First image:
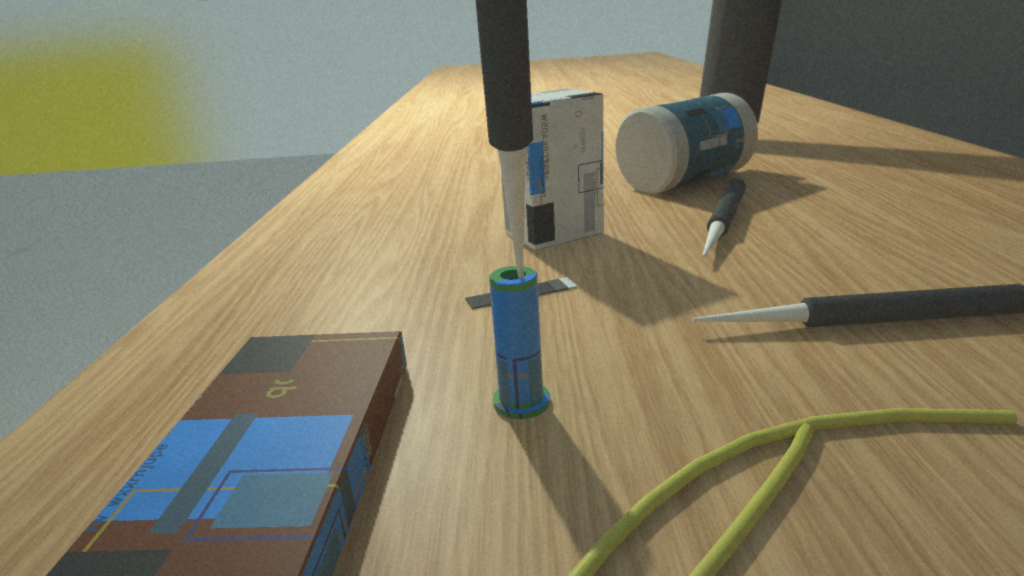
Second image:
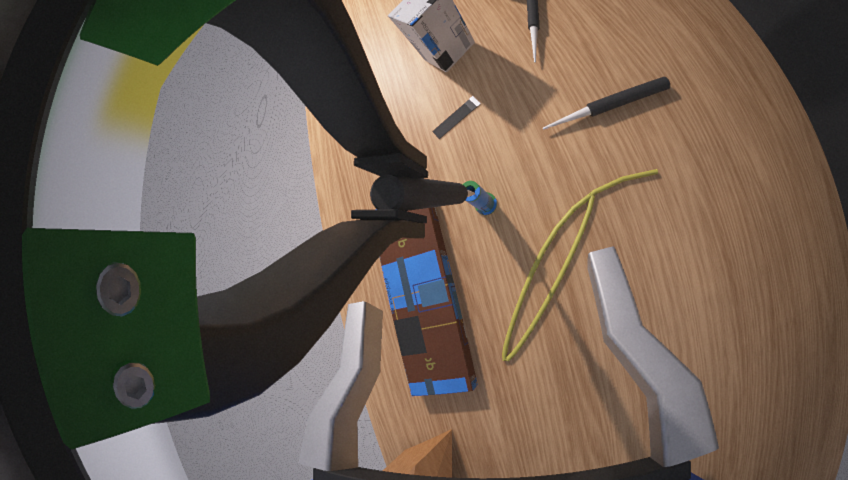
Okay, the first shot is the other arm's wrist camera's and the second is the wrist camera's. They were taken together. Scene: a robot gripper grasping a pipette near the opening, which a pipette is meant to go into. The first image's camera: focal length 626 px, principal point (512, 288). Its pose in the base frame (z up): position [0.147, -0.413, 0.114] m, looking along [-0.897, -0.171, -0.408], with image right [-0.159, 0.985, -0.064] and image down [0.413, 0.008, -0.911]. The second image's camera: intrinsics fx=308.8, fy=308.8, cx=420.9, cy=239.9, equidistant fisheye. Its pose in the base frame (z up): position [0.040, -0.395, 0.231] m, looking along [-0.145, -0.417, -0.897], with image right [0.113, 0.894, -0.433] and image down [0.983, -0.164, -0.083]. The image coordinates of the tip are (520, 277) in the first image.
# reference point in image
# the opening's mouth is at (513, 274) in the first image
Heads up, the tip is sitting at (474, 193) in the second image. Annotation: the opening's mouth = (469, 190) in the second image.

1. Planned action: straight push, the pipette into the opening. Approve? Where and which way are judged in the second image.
Not yet. Swing the pipette's back end 4° left and 13° up in the image, pivoting on its tip. Shift the pipette 0.30 cm left and 0.22 cm up in the image. Then push it straight in.
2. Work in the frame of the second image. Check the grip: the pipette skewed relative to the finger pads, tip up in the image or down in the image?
Up
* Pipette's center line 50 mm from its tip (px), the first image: (508, 107)
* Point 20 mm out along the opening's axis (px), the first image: (508, 207)
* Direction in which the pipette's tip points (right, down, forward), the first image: [0.07, 0.79, 0.61]
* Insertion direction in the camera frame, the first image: [0.06, 0.91, 0.41]
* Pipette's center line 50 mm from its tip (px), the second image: (453, 193)
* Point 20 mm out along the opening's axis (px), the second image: (459, 183)
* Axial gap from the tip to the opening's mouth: 0.03 cm
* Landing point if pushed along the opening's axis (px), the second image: (474, 193)
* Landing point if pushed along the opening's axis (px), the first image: (520, 278)
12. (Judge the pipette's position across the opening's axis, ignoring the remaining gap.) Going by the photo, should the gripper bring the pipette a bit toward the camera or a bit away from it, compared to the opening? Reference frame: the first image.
A bit away from the camera, 3.0 mm.
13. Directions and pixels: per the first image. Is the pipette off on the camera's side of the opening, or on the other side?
the camera's side
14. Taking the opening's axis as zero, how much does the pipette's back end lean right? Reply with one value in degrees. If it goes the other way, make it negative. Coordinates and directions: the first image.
0
